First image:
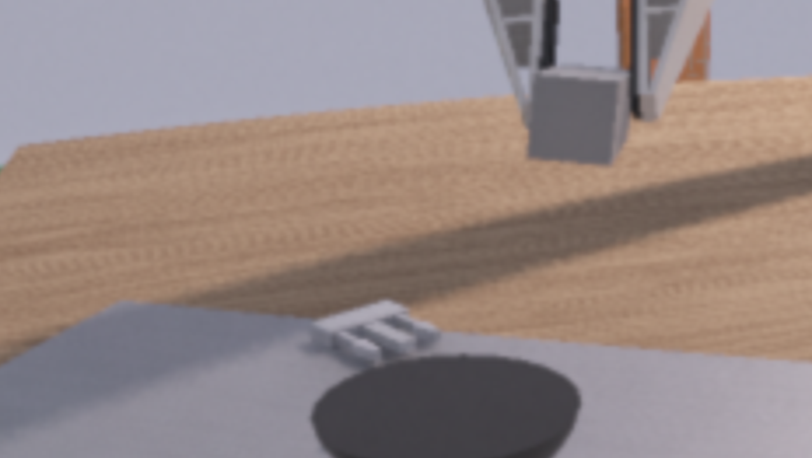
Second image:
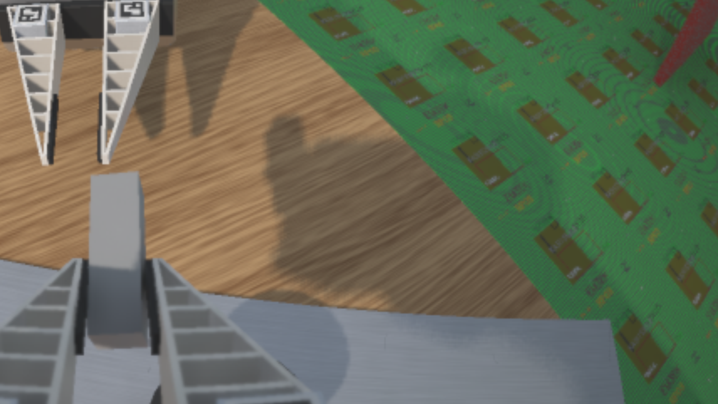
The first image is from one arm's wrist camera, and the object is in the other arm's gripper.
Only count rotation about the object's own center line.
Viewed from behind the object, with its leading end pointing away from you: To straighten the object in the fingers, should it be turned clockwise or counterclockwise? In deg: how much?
9 deg clockwise

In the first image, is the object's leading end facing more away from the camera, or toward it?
toward

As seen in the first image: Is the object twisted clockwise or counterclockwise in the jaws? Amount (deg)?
9 deg clockwise
